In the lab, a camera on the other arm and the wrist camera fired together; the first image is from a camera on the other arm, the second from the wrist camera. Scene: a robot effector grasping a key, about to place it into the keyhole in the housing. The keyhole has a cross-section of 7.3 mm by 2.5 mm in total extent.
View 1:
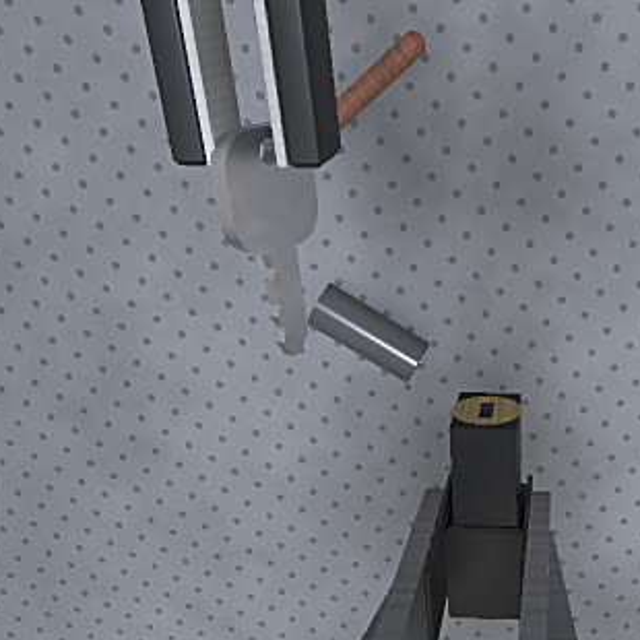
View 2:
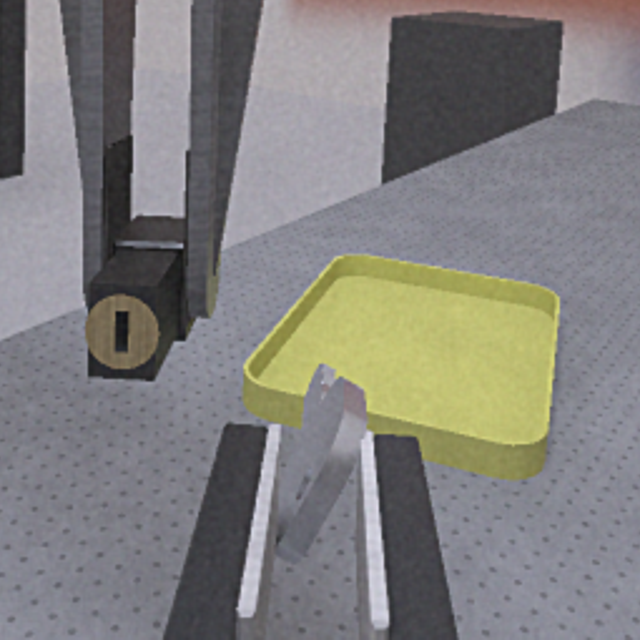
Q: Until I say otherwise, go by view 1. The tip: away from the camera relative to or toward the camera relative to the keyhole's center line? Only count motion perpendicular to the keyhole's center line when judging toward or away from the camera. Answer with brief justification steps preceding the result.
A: View 1: tip at (292,353), keyhole at (486,410)
View 2: tip at (321,373), keyhole at (121,332)
Let g be the gap along the axis, d the offset away from view 1's camera, and s the offset to the right in view 1
s ≈ -33.8 mm
In view 1 it looks 10.5 mm out along the axis: 0.92 g + 0.39 d + 0.04 s = 10.5
In view 2 it looks 29.9 mm across the axis (right is positive): 0.69 d - 0.72 s = 29.9
Solving: g = 9.5 mm, d = 8.1 mm
=> Away
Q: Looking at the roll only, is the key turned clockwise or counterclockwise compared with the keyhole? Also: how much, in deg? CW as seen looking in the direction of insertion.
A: Clockwise, 27°
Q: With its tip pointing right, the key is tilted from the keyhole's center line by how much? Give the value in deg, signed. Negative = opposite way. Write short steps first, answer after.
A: Tip at (292,353)
30 mm back along its center line: (265,178)
If it were straight, that would be at (269,176)
The difference has a component of 3.0 px left
At about 6.42 px/mm, that's 3.0 / 6.42 = 0.5 mm
Its tail end leans asin(0.5 / 30) = 1° that way, so its tip points right
=> 1
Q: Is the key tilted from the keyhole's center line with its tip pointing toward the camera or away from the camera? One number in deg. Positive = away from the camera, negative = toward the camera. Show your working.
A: Tip at (292,353)
30 mm back along its center line: (265,178)
If it were straight, that would be at (269,176)
The difference has a component of 1.3 px toward the camera
At about 1.17 px/mm, that's 1.3 / 1.17 = 1.1 mm
Its tail end leans asin(1.1 / 30) = 2° that way, so its tip points away from the camera
=> 2
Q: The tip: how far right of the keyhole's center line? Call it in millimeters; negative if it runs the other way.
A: -33.8
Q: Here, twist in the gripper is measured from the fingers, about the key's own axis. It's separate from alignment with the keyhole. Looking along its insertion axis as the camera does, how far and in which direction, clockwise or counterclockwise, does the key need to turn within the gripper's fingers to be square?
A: It needs to turn 27° counterclockwise in the fingers.
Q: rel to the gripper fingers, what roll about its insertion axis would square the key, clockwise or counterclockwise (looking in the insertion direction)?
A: counterclockwise
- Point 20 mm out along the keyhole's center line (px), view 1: (484,302)
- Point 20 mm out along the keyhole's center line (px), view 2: (86,384)
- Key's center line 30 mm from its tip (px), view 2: (317,472)
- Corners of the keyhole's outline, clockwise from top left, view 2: (115,310), (129,311), (128,353), (114,352)
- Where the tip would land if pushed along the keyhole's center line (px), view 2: (323,348)
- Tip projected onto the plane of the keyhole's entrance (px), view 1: (299,403)
